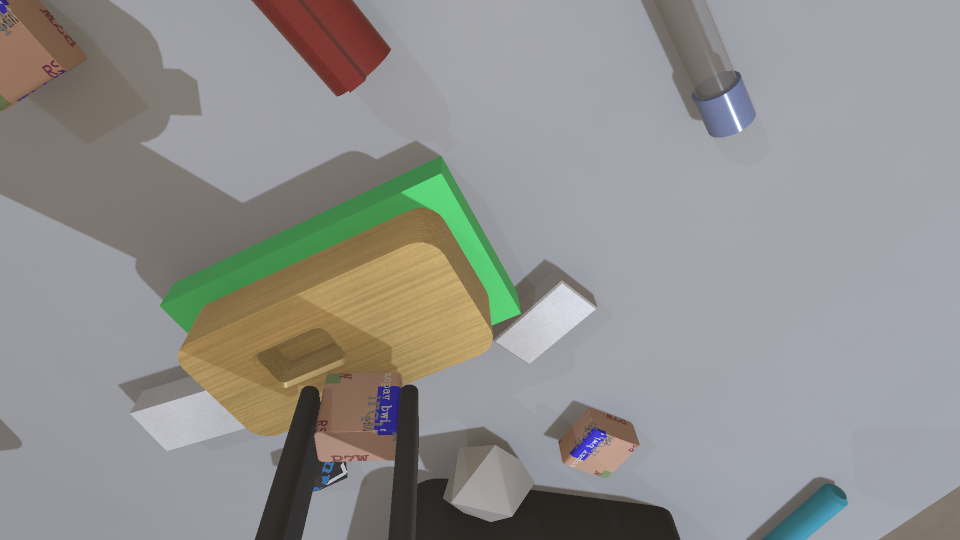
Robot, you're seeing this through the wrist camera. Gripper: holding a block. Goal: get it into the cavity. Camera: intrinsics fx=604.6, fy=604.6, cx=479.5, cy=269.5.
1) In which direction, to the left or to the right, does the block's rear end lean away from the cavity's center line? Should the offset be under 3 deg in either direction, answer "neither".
neither

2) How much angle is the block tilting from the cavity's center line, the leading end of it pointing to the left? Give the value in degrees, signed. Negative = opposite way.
0

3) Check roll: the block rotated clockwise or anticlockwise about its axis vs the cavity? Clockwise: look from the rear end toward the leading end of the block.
clockwise

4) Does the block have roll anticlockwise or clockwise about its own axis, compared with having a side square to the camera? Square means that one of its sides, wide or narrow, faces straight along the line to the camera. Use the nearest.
anticlockwise

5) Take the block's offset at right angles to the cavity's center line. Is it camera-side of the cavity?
No.

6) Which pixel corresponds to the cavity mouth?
[300, 359]

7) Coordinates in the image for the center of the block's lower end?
[365, 387]

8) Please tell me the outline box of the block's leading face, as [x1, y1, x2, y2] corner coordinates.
[325, 372, 403, 402]

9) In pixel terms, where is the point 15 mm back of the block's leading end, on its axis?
[360, 426]

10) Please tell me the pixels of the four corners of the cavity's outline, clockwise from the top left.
[253, 358], [320, 329], [346, 359], [280, 386]

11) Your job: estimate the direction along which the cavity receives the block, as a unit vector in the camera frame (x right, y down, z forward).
[-0.05, -0.56, 0.83]

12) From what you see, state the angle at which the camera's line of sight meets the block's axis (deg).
46

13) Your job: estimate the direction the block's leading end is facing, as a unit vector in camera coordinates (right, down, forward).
[-0.06, -0.57, 0.82]

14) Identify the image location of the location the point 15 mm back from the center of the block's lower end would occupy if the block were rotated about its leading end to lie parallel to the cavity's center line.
[360, 425]

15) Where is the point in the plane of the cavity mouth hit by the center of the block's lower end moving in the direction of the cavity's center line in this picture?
[366, 381]
